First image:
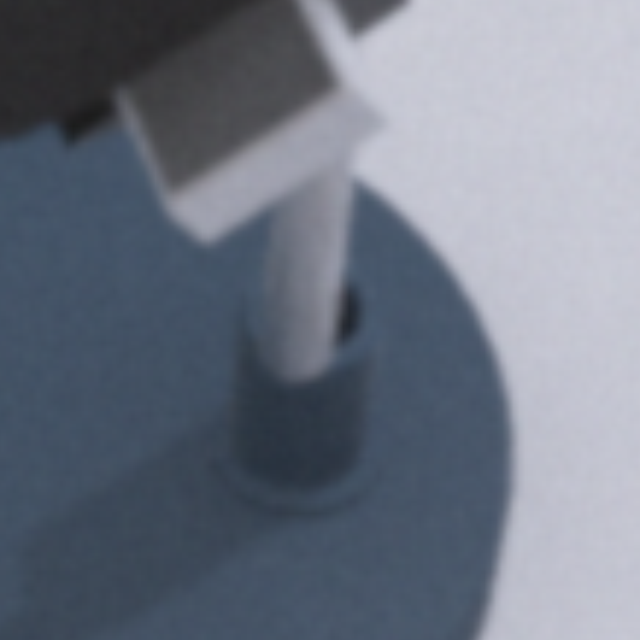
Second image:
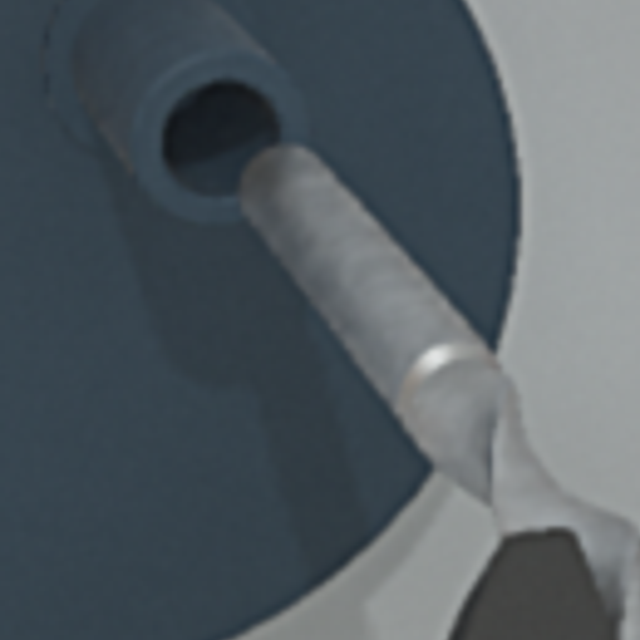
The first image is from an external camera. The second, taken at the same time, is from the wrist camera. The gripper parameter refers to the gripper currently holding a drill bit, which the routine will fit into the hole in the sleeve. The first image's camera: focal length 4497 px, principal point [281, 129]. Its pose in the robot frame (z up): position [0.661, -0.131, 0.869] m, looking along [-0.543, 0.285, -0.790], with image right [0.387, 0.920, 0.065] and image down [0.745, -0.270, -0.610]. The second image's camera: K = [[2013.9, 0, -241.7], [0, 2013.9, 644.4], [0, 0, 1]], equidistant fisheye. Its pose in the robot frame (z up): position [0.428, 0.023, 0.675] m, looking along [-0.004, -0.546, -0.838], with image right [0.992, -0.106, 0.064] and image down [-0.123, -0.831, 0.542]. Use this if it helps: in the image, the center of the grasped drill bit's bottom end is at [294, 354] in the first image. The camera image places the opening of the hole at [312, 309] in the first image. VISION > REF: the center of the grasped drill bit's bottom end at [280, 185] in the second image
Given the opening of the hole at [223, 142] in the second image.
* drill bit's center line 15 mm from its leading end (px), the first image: [306, 251]
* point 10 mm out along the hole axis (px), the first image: [320, 240]
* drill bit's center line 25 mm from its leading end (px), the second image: [408, 339]
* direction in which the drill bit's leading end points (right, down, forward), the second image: [-0.06, -0.54, 0.84]
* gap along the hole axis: 0.1 mm
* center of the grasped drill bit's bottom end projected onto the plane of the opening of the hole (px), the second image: [279, 185]
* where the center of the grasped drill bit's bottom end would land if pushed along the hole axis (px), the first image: [293, 355]

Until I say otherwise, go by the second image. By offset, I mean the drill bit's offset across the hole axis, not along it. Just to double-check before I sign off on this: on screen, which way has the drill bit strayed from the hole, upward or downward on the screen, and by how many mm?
Downward, 3.0 mm

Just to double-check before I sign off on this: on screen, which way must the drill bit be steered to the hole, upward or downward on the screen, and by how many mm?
Upward, 3.0 mm
